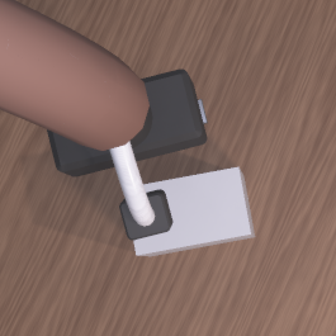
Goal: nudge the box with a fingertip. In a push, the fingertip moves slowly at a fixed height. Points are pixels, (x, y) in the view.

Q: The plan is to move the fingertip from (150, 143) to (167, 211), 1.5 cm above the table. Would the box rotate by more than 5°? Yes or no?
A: Yes

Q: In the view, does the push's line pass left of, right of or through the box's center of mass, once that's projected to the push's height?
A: Left of it

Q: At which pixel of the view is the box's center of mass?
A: (192, 213)

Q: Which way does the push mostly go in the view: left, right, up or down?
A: down
